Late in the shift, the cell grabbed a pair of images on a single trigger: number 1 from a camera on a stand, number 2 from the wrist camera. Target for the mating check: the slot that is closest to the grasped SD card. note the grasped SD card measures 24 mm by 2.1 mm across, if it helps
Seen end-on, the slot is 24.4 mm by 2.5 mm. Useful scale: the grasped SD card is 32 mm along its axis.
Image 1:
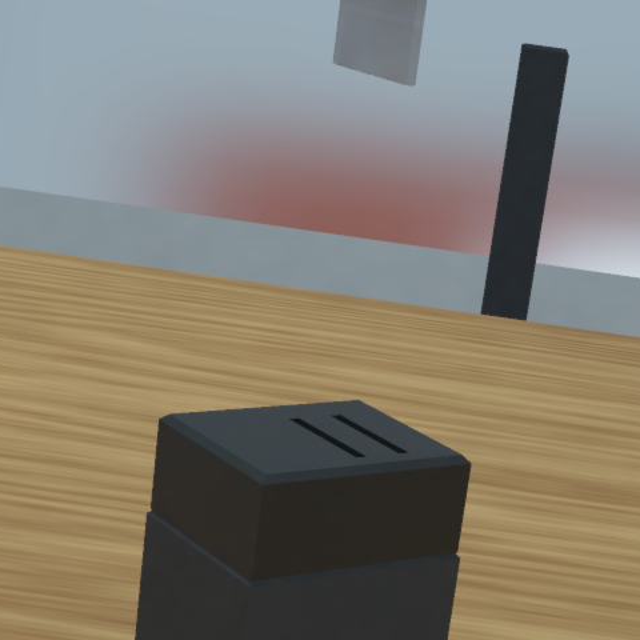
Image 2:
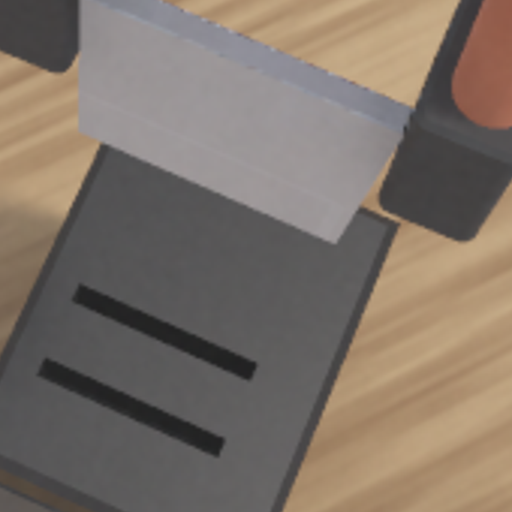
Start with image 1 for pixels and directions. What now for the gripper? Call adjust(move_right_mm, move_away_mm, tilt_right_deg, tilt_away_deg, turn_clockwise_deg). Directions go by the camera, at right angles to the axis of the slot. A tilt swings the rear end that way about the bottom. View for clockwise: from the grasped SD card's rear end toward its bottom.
adjust(0.0, 0.0, 0, 0, 0)
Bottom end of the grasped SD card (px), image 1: [372, 74]
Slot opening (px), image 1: [327, 437]
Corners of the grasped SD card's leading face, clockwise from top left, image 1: [332, 63], [341, 64], [415, 86], [406, 85]
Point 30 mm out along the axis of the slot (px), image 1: [345, 290]
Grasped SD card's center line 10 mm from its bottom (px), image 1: [380, 19]
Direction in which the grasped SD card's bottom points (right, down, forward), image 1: [-0.13, 0.93, 0.33]
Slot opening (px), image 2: [164, 332]
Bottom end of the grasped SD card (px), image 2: [210, 177]
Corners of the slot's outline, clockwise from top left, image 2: [79, 283], [258, 363], [250, 382], [71, 301]
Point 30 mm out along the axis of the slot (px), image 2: [179, 280]
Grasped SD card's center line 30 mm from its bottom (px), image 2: [243, 60]
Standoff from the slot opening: 71.3 mm
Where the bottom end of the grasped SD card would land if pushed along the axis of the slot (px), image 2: [164, 331]
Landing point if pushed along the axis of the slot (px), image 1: [326, 437]
